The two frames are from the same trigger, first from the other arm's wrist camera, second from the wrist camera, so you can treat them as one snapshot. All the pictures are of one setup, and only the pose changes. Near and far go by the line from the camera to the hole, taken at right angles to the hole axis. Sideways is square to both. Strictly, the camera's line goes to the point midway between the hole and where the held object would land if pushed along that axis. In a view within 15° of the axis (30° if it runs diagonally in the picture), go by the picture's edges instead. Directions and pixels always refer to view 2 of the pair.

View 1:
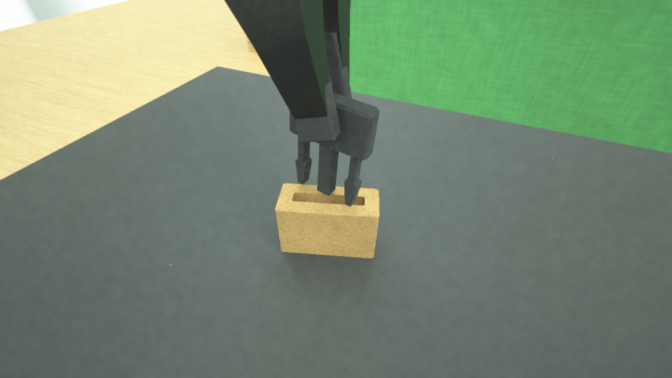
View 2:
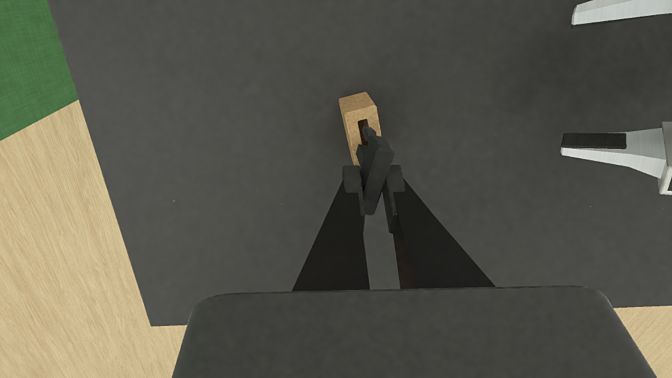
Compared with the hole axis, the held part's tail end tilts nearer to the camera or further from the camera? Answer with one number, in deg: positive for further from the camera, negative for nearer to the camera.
-4
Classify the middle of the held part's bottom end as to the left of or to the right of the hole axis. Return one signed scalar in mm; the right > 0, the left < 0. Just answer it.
-4
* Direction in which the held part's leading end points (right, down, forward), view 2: [-0.09, -0.48, 0.88]

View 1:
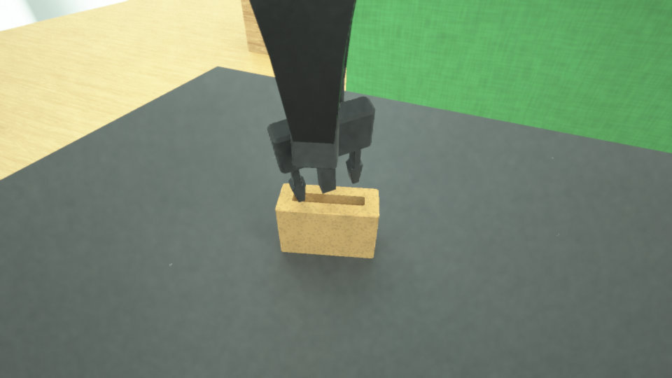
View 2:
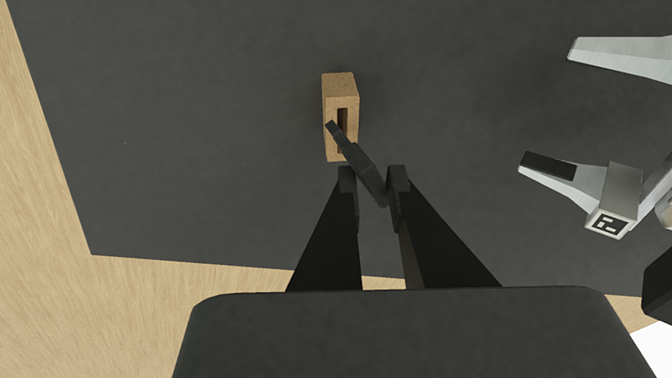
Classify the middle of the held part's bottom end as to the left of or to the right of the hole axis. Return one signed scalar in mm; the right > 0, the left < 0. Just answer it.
-2
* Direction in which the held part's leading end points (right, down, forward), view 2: [-0.42, -0.65, 0.63]

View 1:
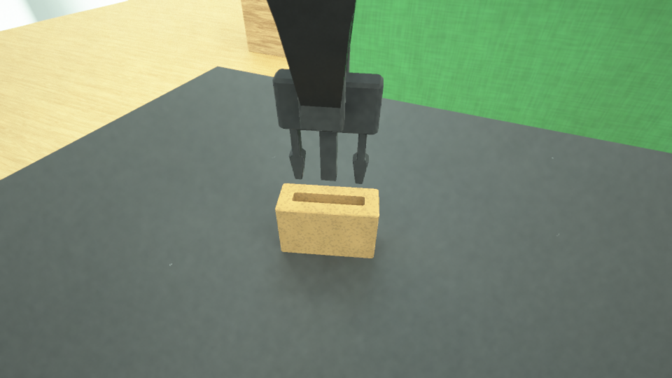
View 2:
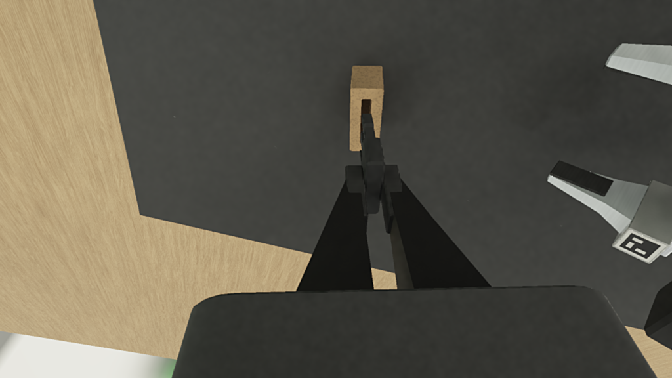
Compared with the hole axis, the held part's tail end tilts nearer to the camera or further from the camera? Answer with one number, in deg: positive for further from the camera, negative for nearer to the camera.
0
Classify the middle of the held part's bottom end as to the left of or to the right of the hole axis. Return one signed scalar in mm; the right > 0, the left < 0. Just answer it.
0
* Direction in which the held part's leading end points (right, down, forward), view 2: [-0.02, -0.72, 0.70]

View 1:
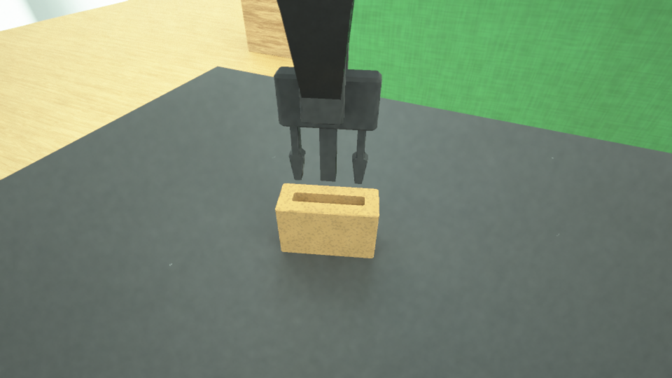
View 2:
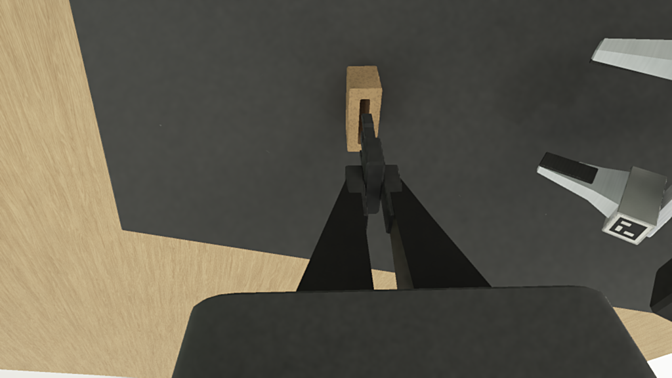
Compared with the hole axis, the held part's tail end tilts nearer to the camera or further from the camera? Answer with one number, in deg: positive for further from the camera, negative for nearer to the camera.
0
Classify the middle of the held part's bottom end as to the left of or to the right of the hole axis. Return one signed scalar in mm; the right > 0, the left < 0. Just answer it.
0
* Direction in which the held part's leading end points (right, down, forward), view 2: [-0.02, -0.72, 0.70]
